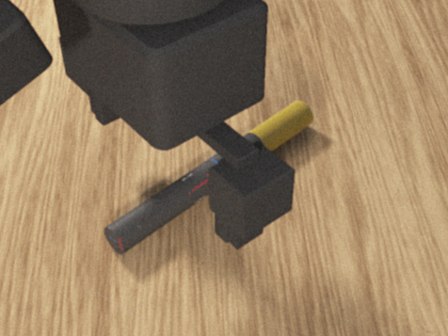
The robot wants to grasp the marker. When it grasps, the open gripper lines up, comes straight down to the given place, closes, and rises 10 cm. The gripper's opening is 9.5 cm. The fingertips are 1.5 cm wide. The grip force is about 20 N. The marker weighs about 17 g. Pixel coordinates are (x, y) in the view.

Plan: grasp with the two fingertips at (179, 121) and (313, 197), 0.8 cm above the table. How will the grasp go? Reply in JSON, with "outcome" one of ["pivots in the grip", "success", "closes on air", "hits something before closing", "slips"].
{"outcome": "success"}
